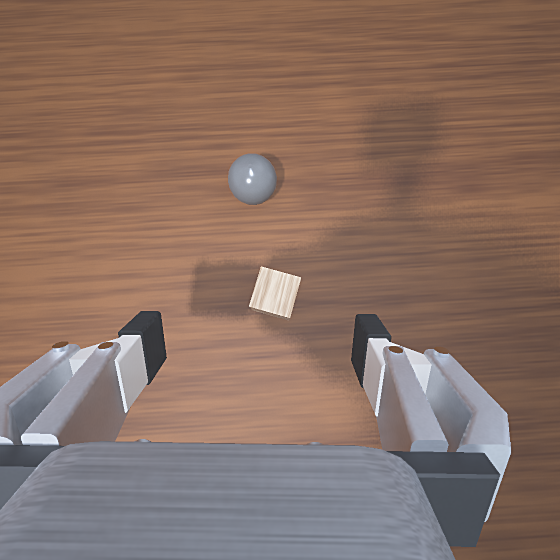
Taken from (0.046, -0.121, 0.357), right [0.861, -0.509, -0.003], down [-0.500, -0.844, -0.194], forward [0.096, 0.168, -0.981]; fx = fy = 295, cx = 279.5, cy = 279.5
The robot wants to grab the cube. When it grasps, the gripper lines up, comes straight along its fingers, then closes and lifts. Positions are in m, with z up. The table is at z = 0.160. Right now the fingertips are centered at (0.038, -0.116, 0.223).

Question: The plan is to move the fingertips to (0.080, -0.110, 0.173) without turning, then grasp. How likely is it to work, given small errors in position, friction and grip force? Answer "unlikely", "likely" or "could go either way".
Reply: could go either way
